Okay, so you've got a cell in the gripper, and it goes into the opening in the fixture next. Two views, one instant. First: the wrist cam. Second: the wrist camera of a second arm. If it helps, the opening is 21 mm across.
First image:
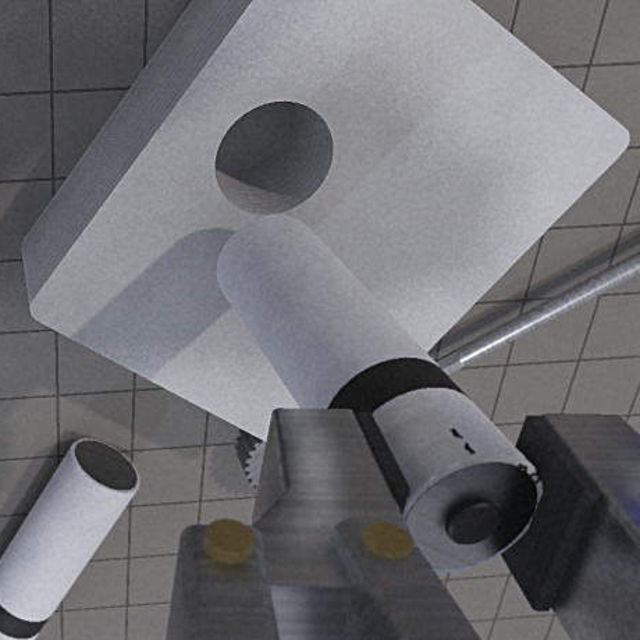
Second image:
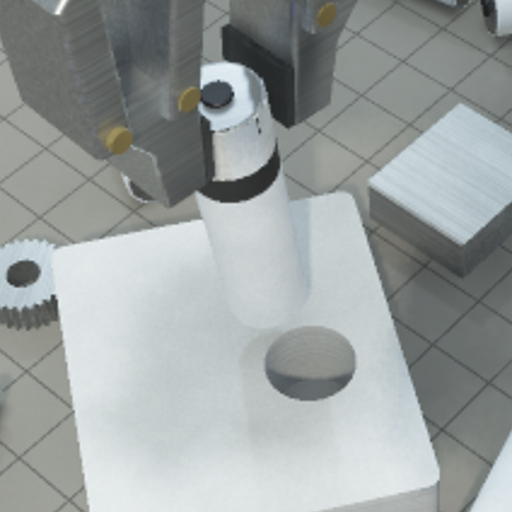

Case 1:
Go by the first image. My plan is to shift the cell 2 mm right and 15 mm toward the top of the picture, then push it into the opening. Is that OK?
Not yet. Swing the cell's back end 5° left, pivoting on its tip. Then make that move, and slide it straight in.
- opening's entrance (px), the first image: [274, 159]
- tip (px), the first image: [266, 261]
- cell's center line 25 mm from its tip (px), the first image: [326, 337]
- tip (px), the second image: [267, 295]
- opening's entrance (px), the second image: [310, 362]
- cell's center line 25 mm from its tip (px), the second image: [250, 227]
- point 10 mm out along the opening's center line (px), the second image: [307, 336]
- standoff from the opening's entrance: 10 mm
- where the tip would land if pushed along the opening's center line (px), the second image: [271, 321]
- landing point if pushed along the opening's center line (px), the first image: [251, 237]
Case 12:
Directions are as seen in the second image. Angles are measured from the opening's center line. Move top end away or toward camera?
away
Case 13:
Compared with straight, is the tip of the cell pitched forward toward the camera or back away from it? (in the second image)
The tip is pitched back away from the camera.
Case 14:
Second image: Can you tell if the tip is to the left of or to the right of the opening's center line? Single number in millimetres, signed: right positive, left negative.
-8
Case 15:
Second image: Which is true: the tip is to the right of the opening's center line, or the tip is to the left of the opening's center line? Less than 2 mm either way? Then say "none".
left
